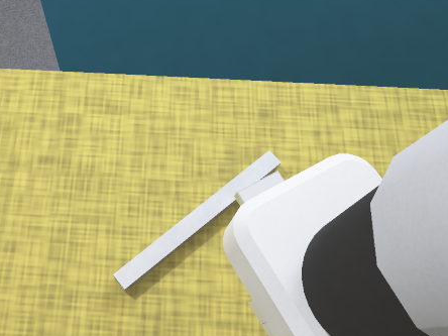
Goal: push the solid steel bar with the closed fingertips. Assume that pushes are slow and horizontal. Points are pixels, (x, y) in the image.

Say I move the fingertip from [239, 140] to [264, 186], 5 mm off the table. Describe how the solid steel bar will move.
It slides, and turns clockwise by about 15° (seen from above).
